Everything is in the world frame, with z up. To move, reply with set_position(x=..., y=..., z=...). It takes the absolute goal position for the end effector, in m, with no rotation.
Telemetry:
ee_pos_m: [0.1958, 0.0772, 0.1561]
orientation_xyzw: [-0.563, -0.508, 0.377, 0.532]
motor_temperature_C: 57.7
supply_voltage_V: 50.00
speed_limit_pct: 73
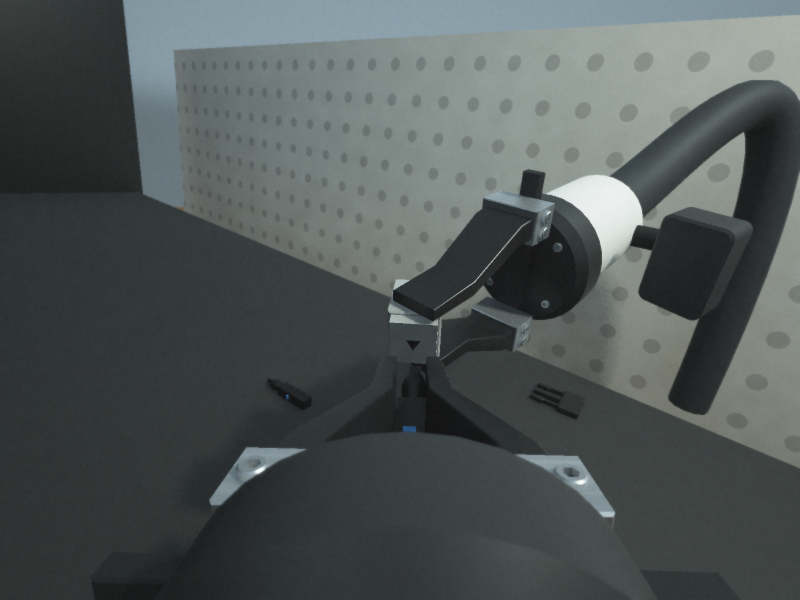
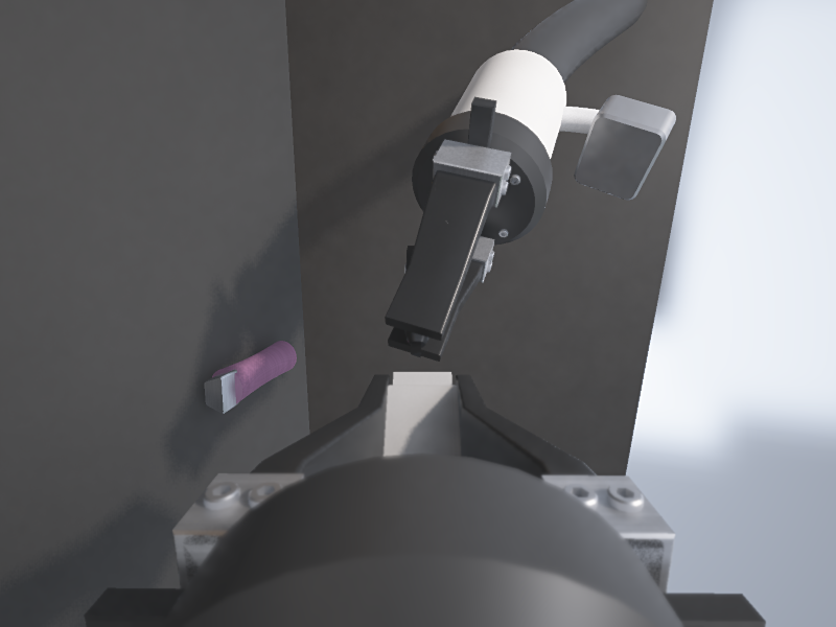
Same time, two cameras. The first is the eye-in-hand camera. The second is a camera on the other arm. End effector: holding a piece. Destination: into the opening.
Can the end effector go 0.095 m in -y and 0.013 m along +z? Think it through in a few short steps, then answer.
Now at [0.1958, 0.0772, 0.1561]
Move by [0.0000, -0.0950, 0.0130]
x: 0.1958 + 0.0000 = 0.1958
y: 0.0772 - 0.0950 = -0.0178
z: 0.1561 + 0.0130 = 0.1691
=> set_position(x=0.1958, y=-0.0178, z=0.1691)
